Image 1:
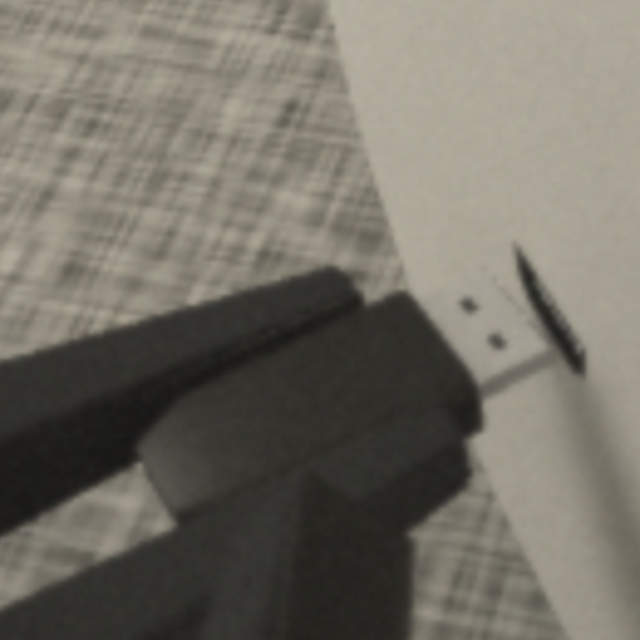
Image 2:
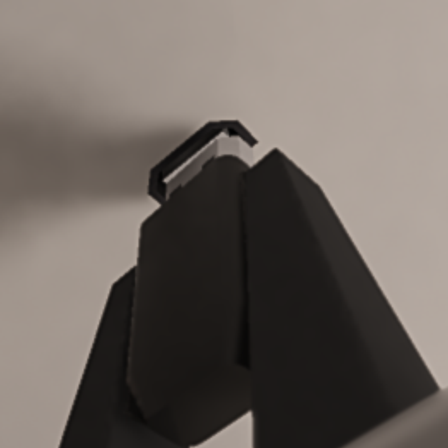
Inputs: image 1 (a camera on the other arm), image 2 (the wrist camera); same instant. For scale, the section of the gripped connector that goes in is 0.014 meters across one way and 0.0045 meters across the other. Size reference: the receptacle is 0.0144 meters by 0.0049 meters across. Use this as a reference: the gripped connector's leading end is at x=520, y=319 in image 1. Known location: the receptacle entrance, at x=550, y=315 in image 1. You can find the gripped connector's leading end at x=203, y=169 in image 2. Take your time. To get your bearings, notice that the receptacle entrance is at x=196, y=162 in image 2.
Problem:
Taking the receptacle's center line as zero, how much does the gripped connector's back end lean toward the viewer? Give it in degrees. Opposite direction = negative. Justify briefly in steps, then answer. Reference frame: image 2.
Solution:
If it were straight, the gripped connector would be seen about 32° from end-on
It's seen about 33° from end-on
Its back end leans 33 - 32 = 1° away from the viewer, so its tip points toward the viewer
Final answer: -1
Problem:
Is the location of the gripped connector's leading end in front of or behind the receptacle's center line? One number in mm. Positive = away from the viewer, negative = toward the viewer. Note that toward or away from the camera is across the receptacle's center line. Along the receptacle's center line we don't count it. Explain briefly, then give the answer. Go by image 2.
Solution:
Image 2: tip at x=203, y=169, receptacle at x=196, y=162
Image 1: tip at x=520, y=319, receptacle at x=550, y=315
Let g be the gap along the axis, d the offset away from image 2's camera, and s the offset to the right in image 2
s ≈ 0.8 mm
In image 2 it looks 1.1 mm out along the axis: 0.52 g + 0.85 d - 0.01 s = 1.1
In image 1 it looks 3.1 mm out along the axis: 0.97 g - 0.26 d + 0.02 s = 3.1
Solving: g = 3.0 mm, d = -0.6 mm
Final answer: -0.6
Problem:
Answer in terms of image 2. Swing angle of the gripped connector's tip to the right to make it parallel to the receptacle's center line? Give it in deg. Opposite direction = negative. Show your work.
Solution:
Tip at x=203, y=169
30 mm back along its center line: x=207, y=325
If it were straight, that would be at x=232, y=320
The difference has a component of 26.2 px to the left
At about 9.53 px/mm, that's 26.2 / 9.53 = 2.7 mm
Its back end leans asin(2.7 / 30) = 5° that way, so its tip points to the right
Final answer: -5
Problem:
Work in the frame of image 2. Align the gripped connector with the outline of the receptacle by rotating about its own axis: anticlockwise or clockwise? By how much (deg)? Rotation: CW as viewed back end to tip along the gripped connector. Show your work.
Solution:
Across its tip, its midline runs from x=168, y=200 to x=240, y=137
Matched to the receptacle, that would run from x=165, y=198 to x=243, y=140
So it's rolled about 5° anticlockwise
Final answer: 5° clockwise
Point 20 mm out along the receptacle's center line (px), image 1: x=374, y=384
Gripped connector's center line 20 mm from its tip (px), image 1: x=351, y=404
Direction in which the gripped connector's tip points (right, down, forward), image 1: [0.85, -0.44, 0.30]
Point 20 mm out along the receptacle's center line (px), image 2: x=212, y=249
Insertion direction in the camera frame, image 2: [-0.14, -0.61, 0.78]
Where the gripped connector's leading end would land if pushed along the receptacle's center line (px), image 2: x=201, y=158
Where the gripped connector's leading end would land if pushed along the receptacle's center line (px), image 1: x=546, y=309
